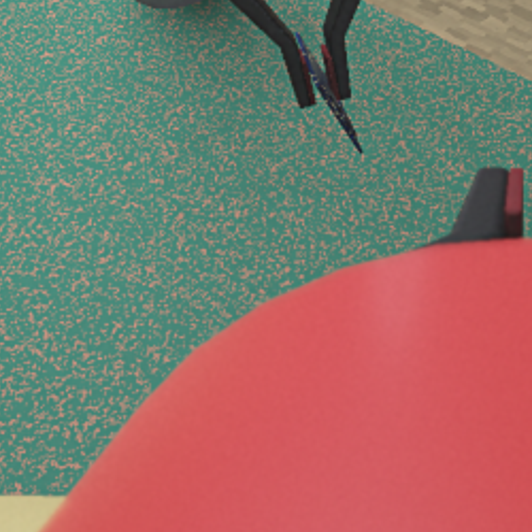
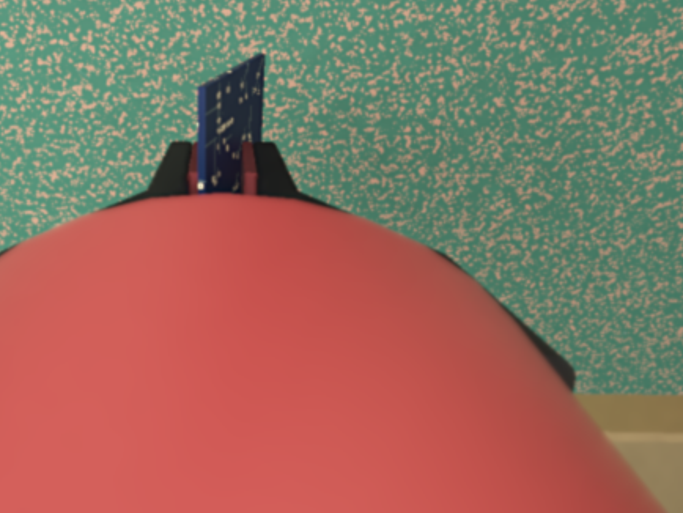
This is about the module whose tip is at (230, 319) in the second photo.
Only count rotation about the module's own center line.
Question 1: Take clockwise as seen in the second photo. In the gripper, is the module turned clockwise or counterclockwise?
Clockwise
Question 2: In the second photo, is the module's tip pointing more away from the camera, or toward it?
Away
